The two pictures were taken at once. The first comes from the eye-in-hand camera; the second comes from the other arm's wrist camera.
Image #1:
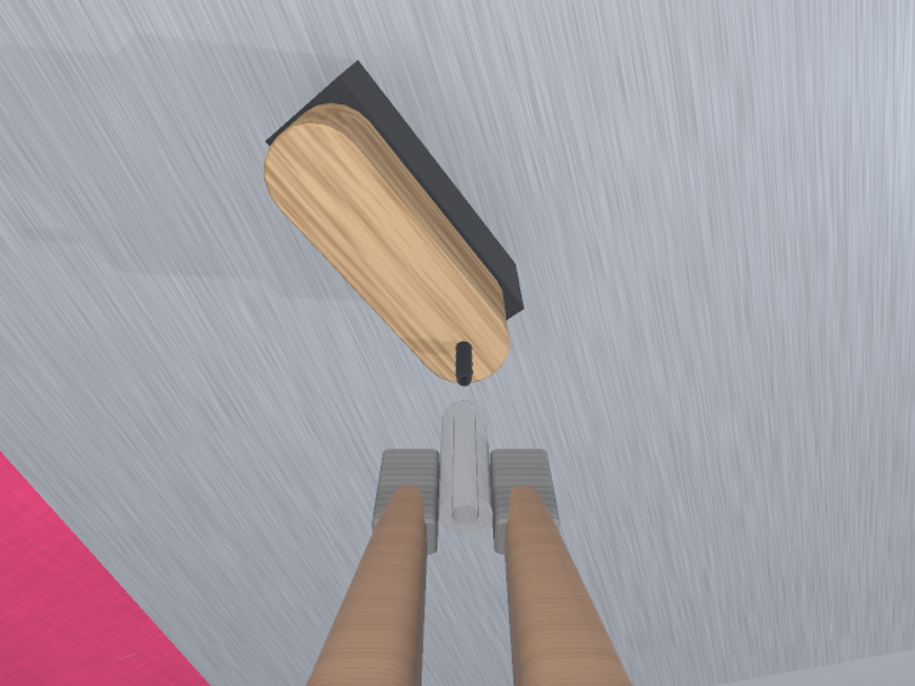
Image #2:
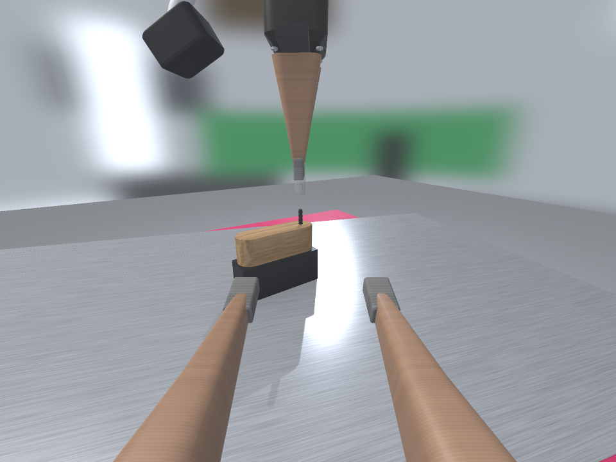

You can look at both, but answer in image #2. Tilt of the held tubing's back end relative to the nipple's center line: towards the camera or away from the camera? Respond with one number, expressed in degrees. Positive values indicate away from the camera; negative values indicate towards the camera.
0
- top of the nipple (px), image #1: (464, 380)
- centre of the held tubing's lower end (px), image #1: (464, 418)
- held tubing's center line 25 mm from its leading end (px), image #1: (465, 509)
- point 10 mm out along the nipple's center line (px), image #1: (464, 407)
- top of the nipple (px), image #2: (300, 209)
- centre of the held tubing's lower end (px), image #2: (300, 194)
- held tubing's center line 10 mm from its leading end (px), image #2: (300, 182)
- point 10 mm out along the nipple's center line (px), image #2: (300, 198)
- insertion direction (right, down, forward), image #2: [0.00, 0.94, 0.33]
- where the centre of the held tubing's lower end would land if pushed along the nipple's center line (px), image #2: (300, 209)
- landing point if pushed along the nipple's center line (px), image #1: (464, 380)

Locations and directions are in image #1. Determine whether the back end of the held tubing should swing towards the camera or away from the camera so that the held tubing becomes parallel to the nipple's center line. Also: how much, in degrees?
0°

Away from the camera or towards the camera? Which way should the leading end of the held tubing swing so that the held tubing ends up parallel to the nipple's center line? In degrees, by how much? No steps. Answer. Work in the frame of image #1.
0°
